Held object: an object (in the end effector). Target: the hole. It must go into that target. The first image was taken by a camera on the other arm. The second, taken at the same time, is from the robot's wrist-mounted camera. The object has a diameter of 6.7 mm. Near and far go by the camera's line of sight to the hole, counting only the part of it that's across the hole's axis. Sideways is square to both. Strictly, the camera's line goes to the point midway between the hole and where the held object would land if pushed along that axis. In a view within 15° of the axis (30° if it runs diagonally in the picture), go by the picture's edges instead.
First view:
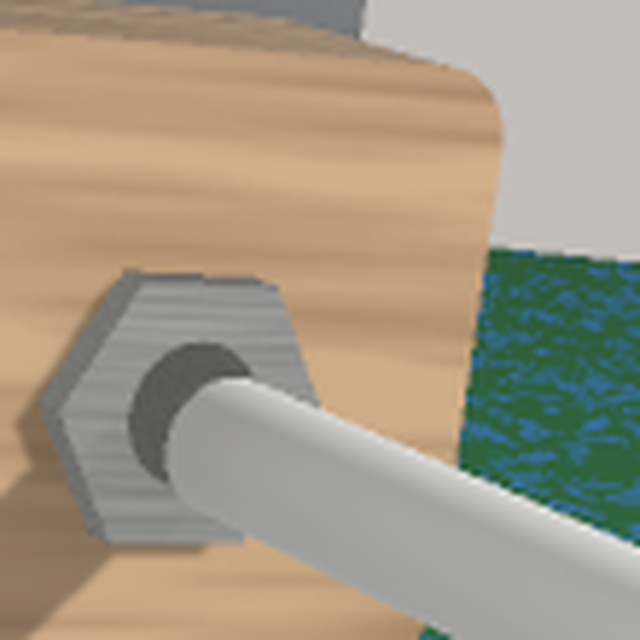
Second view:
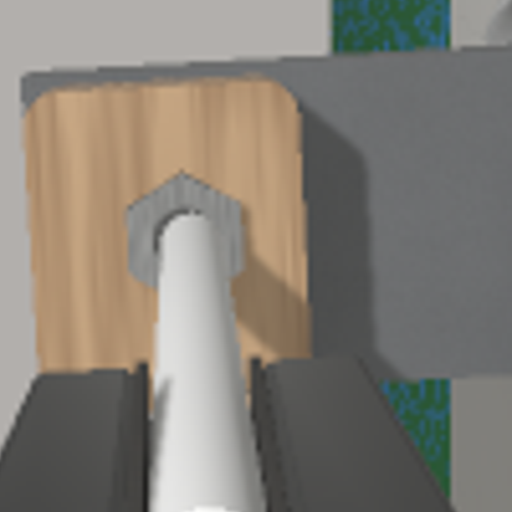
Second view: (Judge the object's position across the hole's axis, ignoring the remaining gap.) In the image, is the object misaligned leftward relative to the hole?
No
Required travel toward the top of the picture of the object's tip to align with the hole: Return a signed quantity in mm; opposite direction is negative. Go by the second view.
0.0
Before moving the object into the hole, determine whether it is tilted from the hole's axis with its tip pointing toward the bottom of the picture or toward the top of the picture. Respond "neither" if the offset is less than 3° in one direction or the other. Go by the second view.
neither
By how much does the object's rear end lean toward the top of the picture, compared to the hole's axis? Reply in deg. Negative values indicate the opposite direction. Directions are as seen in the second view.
-1
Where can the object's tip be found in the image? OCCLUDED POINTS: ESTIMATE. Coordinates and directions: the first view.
[227, 446]
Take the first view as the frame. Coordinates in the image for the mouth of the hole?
[194, 415]
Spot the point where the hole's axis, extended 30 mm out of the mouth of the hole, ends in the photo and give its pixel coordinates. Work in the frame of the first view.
[551, 575]
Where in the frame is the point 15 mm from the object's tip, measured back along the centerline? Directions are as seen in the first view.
[395, 524]
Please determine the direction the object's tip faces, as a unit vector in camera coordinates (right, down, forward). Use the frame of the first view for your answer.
[-0.53, -0.24, 0.82]
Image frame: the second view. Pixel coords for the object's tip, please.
[192, 243]
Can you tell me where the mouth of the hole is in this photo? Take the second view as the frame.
[185, 240]
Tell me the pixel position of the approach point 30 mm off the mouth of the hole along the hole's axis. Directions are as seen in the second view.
[186, 280]
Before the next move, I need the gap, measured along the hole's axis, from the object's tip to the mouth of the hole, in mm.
3.3
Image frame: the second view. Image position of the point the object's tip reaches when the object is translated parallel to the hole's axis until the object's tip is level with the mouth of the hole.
[191, 239]
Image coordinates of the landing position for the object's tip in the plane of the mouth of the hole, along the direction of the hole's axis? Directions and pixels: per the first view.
[192, 430]
